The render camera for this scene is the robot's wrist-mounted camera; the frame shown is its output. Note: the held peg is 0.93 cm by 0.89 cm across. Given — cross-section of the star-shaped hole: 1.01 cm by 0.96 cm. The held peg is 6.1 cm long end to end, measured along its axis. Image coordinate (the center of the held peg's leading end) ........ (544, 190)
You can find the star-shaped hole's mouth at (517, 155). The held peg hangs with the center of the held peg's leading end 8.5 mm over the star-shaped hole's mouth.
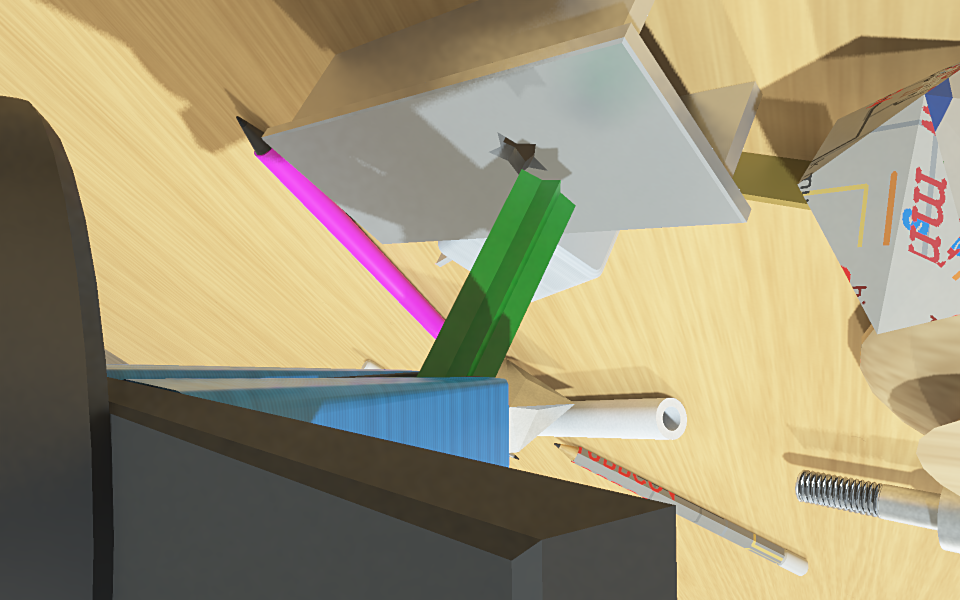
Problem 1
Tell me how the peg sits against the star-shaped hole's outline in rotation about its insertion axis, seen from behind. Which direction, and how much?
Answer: Counterclockwise, 5 degrees
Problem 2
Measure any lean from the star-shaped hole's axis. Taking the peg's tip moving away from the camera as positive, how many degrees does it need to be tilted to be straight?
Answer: 2°
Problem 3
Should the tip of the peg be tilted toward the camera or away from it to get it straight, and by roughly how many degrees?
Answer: Away from the camera, 2°
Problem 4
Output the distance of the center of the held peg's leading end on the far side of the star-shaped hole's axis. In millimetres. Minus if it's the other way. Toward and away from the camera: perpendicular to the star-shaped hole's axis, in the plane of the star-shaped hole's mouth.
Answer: -8.3
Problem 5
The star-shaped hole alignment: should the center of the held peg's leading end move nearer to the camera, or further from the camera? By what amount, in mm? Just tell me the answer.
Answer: 8.3 mm further
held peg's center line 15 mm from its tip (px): (500, 280)
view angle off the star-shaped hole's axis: 58°
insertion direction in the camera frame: [0.41, -0.84, 0.37]
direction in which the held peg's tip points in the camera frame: [0.42, -0.85, 0.33]
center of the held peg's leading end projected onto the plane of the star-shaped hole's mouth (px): (566, 144)
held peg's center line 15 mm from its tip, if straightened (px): (501, 279)
